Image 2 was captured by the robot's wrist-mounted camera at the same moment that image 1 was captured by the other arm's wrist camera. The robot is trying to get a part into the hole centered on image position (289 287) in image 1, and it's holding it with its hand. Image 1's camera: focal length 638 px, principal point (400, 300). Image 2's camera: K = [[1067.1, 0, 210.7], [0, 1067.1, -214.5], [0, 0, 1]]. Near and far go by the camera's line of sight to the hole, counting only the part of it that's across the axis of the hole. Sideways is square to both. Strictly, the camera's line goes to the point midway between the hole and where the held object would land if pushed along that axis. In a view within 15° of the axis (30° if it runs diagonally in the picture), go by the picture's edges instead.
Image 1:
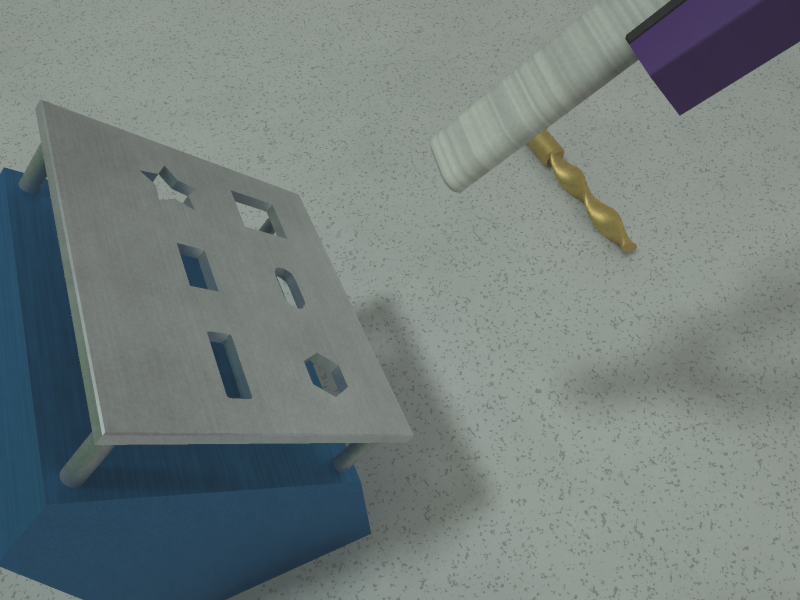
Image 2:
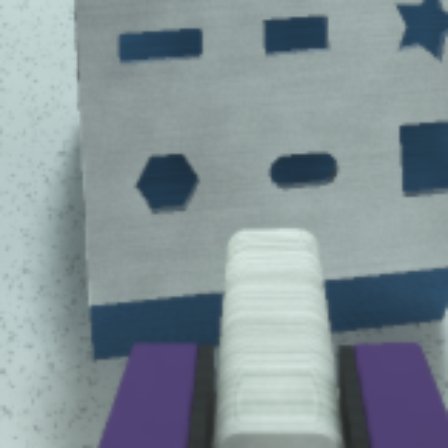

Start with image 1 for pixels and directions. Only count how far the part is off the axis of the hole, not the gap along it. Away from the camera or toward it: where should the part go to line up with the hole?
Away from it
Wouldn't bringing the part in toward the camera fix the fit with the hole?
No
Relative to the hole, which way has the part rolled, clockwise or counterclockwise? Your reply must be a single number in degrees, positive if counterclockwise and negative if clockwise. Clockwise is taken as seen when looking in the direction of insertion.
-2
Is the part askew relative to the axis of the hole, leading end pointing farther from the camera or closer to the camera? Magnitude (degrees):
farther, 6°
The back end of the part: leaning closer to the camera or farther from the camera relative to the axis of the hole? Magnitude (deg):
closer, 6°
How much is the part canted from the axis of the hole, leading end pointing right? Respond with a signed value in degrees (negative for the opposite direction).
-8
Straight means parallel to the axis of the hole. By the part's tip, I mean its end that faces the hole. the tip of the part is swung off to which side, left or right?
left
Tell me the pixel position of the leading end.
(443, 167)
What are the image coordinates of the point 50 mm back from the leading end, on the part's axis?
(650, 4)
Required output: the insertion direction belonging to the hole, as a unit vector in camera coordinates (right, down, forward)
[-0.64, 0.63, 0.43]
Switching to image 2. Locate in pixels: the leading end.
(273, 248)
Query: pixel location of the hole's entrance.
(304, 170)
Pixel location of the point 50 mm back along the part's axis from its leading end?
(278, 430)
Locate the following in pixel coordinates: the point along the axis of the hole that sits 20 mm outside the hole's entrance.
(324, 201)
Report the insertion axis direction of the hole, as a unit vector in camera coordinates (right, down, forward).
[-0.12, 0.05, 0.99]
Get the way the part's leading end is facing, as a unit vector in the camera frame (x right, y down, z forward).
[0.05, 0.01, 1.00]
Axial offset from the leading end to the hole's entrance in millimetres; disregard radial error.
59 mm
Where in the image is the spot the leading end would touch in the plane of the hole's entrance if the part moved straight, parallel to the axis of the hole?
(223, 145)
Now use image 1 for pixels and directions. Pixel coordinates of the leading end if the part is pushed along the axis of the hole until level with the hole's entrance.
(289, 332)
